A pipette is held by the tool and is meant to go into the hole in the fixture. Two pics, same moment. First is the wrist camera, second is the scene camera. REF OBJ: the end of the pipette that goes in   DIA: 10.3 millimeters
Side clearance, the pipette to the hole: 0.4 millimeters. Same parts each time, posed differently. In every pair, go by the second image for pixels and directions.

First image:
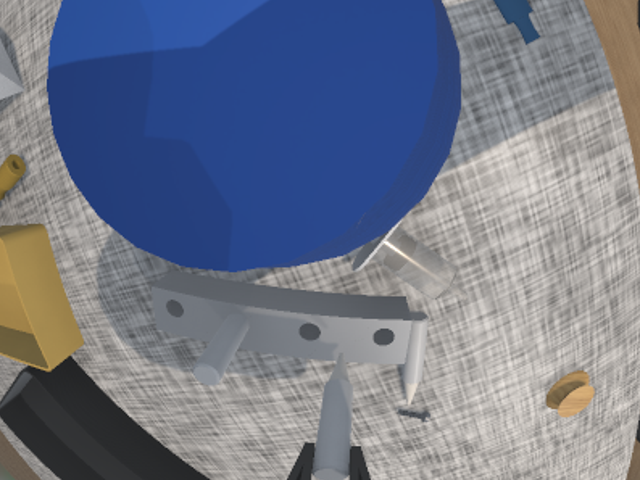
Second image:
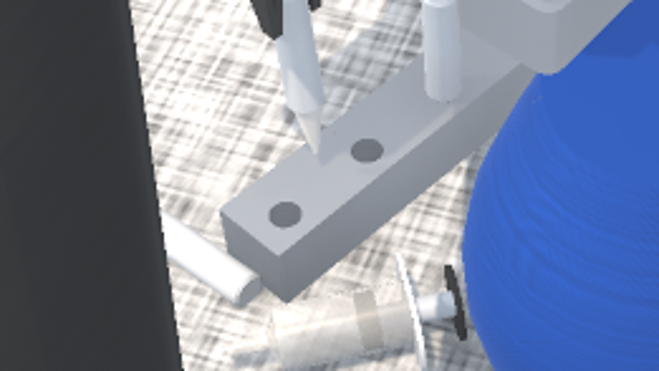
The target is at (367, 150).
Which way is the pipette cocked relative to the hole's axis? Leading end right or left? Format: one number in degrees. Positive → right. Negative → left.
3
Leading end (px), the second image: (316, 151)
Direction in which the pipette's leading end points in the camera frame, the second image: [0.05, 0.68, 0.73]

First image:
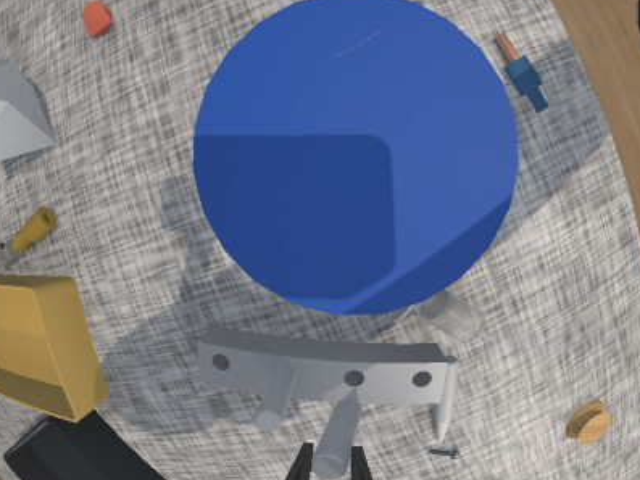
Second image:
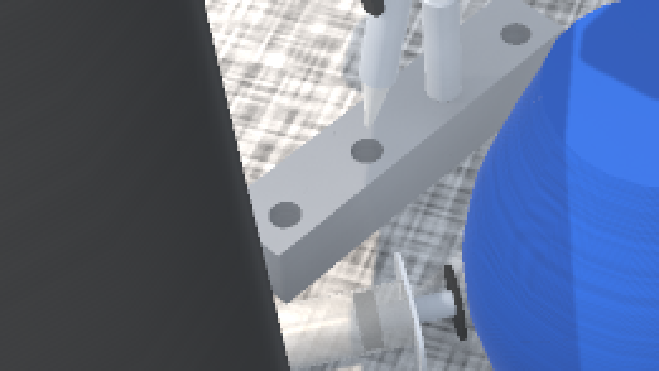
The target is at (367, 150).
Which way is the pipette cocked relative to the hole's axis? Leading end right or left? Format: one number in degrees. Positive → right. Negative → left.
-10
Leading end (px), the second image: (368, 125)
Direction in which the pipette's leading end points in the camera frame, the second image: [-0.18, 0.65, 0.74]
